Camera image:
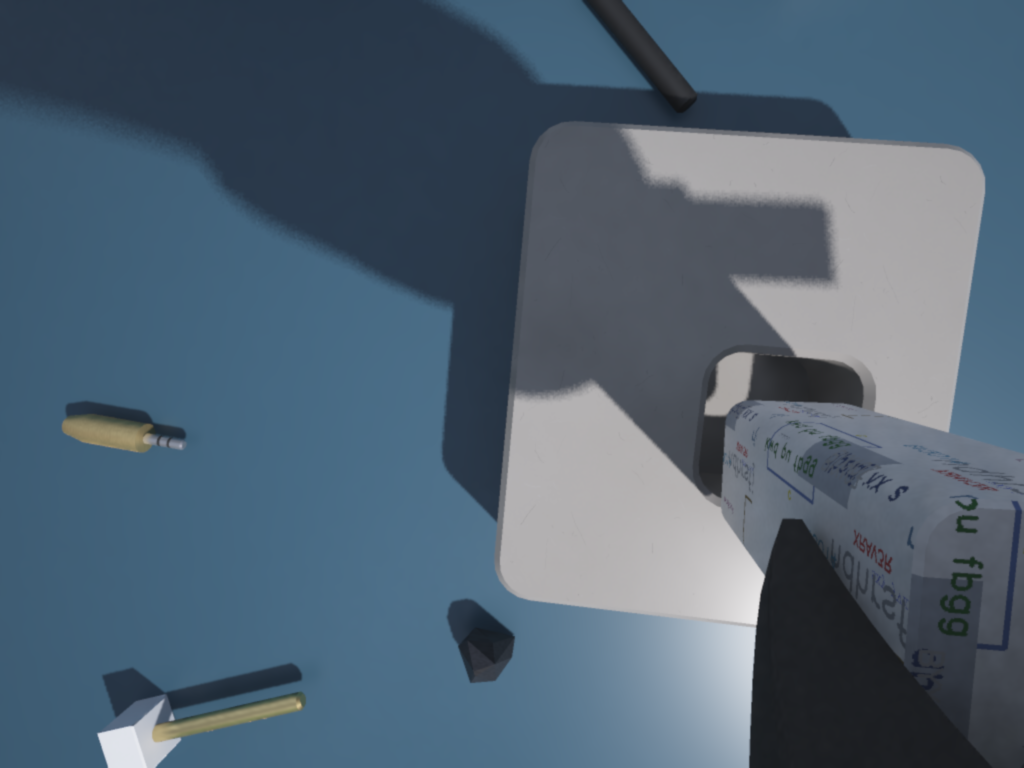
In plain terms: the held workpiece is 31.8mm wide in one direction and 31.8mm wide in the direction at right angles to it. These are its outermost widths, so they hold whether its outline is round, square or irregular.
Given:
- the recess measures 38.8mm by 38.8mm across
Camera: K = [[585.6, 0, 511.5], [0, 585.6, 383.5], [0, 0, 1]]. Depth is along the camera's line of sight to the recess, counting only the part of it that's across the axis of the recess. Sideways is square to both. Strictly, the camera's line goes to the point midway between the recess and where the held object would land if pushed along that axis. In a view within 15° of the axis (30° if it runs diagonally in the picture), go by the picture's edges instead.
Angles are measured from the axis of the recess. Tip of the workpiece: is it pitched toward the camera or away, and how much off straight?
Away, 2°
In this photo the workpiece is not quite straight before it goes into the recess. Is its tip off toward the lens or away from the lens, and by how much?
Away from the lens, 2°
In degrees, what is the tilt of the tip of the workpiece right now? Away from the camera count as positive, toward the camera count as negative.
+2°
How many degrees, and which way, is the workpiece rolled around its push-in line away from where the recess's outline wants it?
4° counterclockwise.
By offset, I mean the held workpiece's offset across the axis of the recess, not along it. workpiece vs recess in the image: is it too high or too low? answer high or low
low
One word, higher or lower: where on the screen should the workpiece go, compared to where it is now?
higher
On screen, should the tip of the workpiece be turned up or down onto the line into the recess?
down
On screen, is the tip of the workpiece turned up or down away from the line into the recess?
up
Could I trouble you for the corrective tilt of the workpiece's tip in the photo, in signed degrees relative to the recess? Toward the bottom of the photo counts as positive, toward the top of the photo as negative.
+2°
